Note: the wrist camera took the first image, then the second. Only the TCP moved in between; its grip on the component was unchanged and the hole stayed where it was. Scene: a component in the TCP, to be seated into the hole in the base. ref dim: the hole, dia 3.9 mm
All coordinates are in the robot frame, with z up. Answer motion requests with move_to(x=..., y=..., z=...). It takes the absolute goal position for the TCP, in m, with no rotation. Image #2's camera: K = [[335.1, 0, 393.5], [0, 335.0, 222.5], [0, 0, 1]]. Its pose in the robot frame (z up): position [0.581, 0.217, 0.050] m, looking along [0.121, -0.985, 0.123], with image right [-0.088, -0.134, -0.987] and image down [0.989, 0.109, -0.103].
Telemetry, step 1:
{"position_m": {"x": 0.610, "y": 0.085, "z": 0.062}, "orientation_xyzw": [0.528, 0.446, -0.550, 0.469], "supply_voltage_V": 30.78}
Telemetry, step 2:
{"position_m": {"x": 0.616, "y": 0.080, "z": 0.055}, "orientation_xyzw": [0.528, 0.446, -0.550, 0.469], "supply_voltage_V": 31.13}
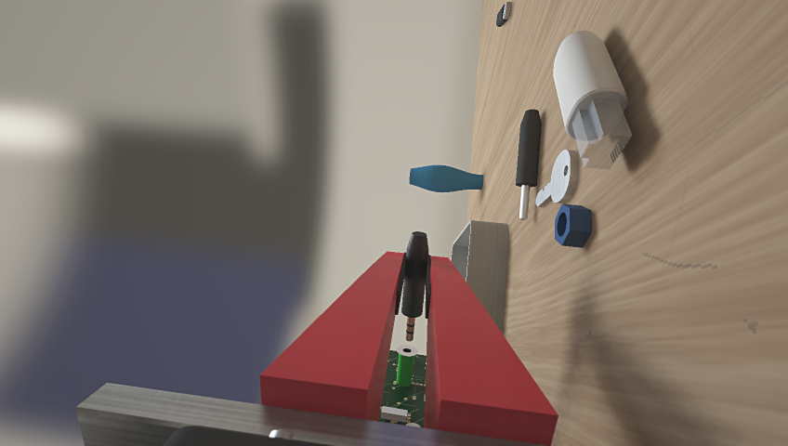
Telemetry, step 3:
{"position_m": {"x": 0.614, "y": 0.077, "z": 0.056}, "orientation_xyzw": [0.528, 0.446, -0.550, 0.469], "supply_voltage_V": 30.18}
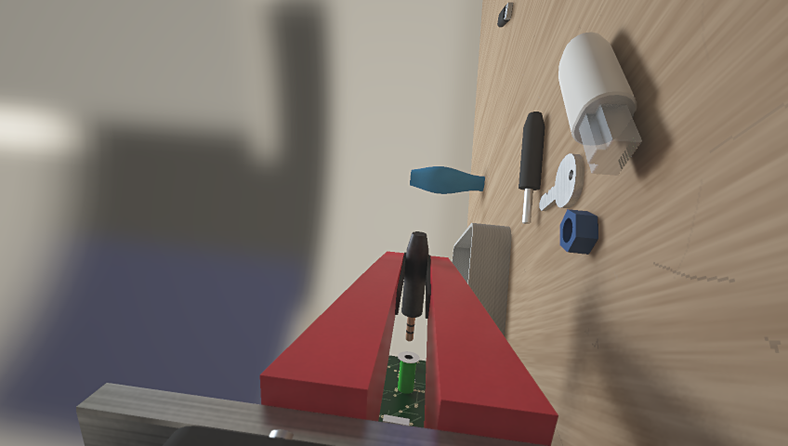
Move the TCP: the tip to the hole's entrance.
move_to(x=0.621, y=0.078, z=0.055)
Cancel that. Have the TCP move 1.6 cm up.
move_to(x=0.614, y=0.077, z=0.072)
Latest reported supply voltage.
30.18 V
